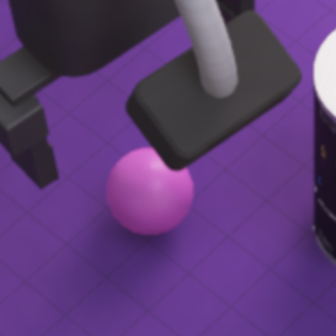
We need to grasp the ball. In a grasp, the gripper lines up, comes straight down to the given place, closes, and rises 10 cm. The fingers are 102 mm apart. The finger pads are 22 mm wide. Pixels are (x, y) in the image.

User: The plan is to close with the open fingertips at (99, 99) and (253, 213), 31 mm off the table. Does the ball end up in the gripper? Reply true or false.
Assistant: false
